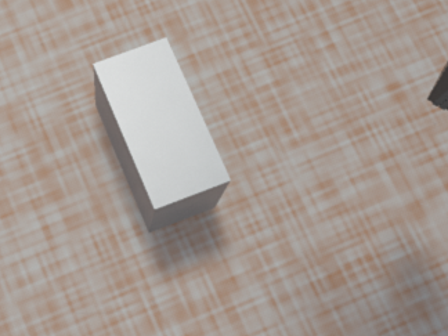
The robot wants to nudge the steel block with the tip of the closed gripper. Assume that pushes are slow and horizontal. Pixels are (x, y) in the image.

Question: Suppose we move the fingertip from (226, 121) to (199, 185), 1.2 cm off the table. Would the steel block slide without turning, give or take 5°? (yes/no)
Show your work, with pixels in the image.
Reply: In the image, it goes mostly down.
The center of mass is at (157, 139). Projected to the push's height, it's at (156, 144).
The push's line passes right of the center of mass.
Pushing down, right of the center of mass, turns it clockwise.
Answer: no
